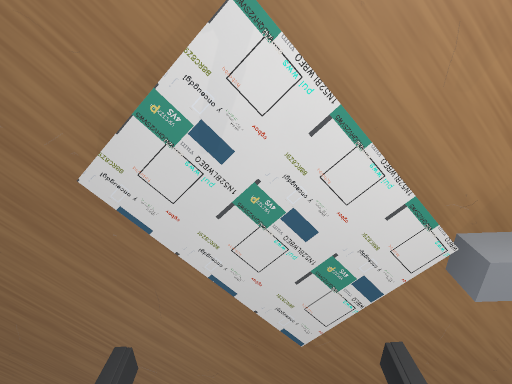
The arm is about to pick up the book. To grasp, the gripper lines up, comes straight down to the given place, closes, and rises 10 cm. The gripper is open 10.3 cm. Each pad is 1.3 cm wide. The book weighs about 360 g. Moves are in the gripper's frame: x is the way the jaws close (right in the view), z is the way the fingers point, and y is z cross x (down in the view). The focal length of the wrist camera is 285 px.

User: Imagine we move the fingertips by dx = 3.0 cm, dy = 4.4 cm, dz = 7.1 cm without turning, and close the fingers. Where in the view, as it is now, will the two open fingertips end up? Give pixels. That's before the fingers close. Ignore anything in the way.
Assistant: (227, 302) and (371, 299)

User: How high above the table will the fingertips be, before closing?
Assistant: 0.9 cm

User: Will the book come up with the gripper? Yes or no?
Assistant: No

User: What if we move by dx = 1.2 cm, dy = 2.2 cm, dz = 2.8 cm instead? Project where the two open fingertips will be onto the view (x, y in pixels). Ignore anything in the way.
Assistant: (185, 334) and (376, 331)

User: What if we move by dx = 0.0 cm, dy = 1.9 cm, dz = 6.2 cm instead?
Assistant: (177, 285) and (337, 282)

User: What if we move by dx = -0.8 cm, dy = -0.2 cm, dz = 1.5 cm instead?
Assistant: (129, 324) and (350, 320)

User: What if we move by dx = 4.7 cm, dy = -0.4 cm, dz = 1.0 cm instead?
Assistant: (249, 327) and (480, 323)

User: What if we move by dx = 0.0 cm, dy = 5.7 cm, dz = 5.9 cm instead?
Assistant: (183, 330) and (332, 327)

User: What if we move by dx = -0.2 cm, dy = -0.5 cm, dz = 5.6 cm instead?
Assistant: (167, 260) and (341, 257)
